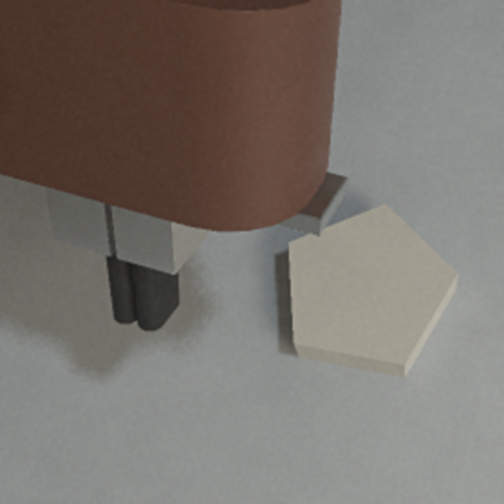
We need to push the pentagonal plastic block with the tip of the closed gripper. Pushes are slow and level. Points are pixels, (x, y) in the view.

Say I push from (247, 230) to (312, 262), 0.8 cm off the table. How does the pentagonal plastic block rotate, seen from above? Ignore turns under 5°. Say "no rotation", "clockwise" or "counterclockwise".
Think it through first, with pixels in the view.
In the view, it goes mostly right.
The center of mass is at (367, 291).
The push's line passes through the center of mass.
Pushing right, through the center of mass, slides it with almost no turn.
Answer: no rotation
